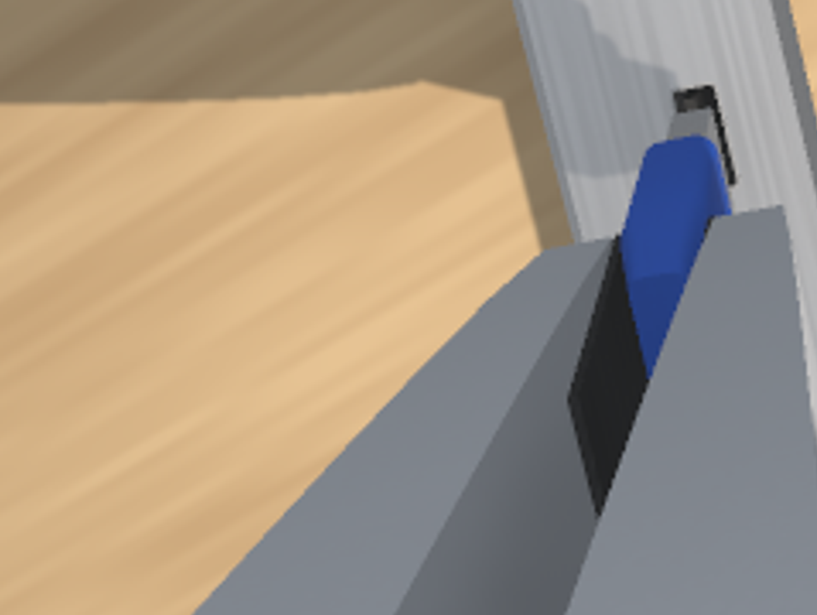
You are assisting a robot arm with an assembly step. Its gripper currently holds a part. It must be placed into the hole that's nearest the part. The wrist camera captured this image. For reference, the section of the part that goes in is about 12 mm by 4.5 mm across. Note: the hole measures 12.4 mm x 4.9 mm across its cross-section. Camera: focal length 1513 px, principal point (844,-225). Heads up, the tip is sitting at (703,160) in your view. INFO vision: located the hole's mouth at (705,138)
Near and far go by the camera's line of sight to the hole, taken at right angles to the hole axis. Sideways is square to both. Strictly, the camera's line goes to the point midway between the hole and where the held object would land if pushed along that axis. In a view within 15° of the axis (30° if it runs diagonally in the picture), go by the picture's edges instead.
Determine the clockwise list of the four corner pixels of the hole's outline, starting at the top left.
(672,92), (713,83), (738,185), (697,193)

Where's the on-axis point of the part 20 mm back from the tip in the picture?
(686,246)

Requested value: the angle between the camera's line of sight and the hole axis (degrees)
23

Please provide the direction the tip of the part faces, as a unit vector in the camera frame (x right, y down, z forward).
[-0.01, -0.17, 0.99]

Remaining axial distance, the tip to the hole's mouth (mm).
6.9 mm

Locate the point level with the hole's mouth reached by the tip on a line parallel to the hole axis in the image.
(712,137)

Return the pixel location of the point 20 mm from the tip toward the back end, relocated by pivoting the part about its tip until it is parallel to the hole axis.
(671,239)

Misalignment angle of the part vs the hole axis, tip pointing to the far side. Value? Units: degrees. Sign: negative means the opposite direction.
-1

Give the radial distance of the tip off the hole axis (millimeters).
0.9
